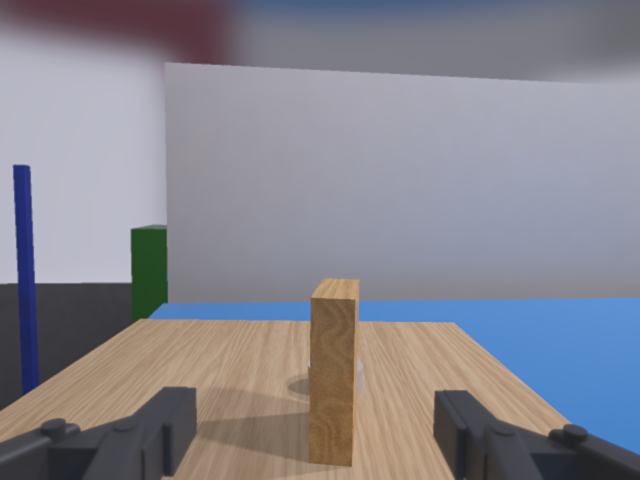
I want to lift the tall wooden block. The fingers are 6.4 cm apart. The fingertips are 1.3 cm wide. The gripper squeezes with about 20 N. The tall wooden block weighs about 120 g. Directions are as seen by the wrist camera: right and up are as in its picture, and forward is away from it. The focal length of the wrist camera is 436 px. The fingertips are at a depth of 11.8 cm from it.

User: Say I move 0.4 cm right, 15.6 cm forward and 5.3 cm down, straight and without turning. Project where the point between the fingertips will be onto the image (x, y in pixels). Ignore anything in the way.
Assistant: (324, 399)

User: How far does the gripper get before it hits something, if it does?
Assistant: All the way
